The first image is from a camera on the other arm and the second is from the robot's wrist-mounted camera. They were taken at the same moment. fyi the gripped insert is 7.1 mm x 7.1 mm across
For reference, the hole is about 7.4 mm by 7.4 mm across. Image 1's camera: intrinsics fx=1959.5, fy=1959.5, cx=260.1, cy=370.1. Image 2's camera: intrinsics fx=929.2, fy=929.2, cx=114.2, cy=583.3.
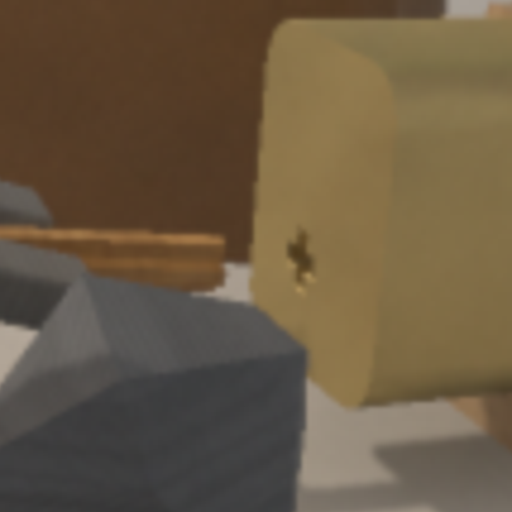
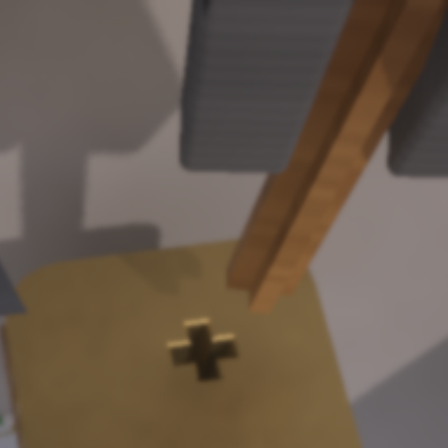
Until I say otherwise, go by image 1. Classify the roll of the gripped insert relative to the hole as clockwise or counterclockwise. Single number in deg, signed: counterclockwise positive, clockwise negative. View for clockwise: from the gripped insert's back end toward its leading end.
-12.4
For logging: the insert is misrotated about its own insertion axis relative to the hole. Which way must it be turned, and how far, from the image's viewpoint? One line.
counterclockwise 12.4 degrees
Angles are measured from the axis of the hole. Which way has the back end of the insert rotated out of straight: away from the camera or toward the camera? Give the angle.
Away from the camera, 3.5°
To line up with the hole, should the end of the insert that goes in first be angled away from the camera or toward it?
away
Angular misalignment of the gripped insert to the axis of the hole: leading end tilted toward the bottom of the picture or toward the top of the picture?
down
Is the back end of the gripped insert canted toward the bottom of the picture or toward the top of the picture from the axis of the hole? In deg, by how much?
5.5° up
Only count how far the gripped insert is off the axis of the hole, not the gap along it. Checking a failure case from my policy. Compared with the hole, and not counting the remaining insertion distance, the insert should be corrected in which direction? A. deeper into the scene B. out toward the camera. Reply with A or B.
B
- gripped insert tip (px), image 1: (218, 264)
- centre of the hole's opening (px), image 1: (300, 260)
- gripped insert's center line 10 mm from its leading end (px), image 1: (143, 261)
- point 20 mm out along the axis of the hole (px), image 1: (154, 269)
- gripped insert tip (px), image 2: (258, 282)
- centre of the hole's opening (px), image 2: (203, 350)
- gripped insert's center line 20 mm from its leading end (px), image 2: (325, 151)
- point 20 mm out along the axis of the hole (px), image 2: (230, 234)
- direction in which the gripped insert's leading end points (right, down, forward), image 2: [-0.13, 0.25, 0.96]
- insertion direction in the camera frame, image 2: [-0.03, 0.30, 0.95]
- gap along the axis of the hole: 9 mm
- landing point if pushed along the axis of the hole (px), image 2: (244, 331)
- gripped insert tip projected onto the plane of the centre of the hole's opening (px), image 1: (282, 260)
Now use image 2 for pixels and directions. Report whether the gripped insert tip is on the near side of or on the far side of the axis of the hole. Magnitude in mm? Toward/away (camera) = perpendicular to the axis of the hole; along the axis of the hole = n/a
4 mm to the far side
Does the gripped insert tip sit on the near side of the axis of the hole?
no
